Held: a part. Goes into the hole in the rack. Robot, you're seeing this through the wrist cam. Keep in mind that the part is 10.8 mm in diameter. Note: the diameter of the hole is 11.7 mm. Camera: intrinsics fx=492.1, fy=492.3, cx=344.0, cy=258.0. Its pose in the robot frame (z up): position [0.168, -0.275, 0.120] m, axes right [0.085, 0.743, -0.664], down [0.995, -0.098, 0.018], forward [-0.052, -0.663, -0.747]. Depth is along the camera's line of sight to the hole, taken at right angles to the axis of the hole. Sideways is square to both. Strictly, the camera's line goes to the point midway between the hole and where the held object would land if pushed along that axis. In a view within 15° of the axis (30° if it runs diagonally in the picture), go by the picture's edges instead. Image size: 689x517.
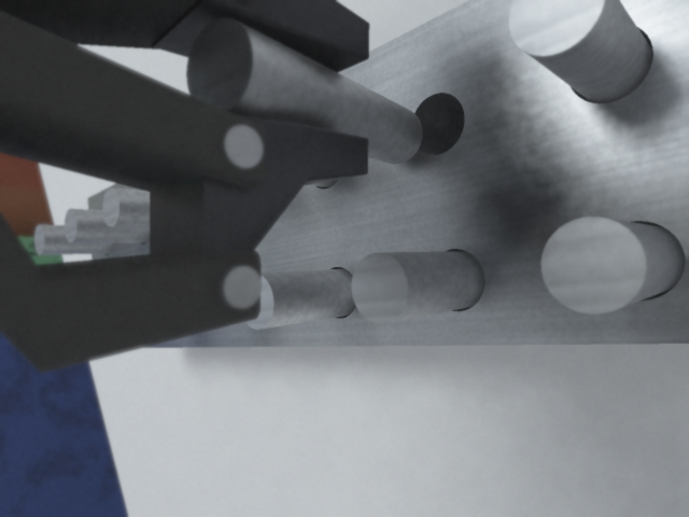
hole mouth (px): (436, 124)
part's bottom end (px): (396, 136)
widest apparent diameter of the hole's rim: 64 px
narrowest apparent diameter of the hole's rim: 51 px
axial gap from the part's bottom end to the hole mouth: 4 mm
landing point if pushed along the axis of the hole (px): (408, 139)
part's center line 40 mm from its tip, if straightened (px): (221, 85)
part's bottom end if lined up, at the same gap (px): (425, 120)
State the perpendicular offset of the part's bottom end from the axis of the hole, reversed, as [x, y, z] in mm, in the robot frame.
[-1.2, 6.7, 0.0]
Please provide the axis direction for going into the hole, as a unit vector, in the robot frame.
[0.00, 0.00, -1.00]
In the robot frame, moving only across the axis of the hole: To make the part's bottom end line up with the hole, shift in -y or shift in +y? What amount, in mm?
+y, 7 mm
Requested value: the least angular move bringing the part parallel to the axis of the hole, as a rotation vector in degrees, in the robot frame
[9, -2, 0]
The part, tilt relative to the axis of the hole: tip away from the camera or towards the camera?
away
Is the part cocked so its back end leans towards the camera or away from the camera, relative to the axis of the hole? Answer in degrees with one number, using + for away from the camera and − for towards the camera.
-9
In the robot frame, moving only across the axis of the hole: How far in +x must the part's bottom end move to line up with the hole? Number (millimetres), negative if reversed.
-1
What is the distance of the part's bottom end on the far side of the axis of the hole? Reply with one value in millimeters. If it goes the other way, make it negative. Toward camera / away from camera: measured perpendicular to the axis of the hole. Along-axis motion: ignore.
5
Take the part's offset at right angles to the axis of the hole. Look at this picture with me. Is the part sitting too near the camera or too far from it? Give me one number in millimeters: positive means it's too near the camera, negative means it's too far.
-5 mm
